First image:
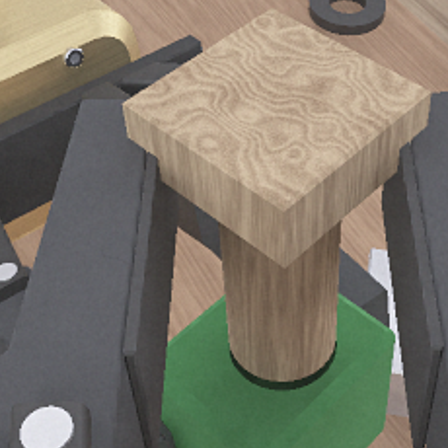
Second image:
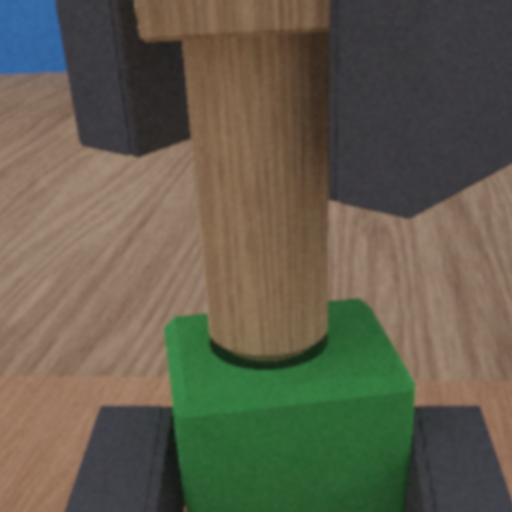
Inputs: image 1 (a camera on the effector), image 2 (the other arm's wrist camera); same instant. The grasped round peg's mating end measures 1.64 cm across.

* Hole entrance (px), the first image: (282, 343)
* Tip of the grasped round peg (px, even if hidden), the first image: (282, 342)
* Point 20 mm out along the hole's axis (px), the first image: (280, 260)
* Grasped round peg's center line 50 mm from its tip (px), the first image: (277, 95)
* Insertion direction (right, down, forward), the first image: [0.02, 0.72, 0.70]
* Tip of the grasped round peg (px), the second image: (268, 338)
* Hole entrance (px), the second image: (268, 339)
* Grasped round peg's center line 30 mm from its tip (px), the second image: (259, 111)
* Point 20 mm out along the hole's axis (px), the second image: (262, 197)
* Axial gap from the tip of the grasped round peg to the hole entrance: 0.1 mm
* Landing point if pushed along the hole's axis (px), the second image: (268, 339)
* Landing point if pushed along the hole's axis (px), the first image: (282, 343)

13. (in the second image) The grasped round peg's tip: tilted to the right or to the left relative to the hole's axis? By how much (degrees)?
0 degrees

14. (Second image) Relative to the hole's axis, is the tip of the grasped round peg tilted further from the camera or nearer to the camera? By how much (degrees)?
0 degrees
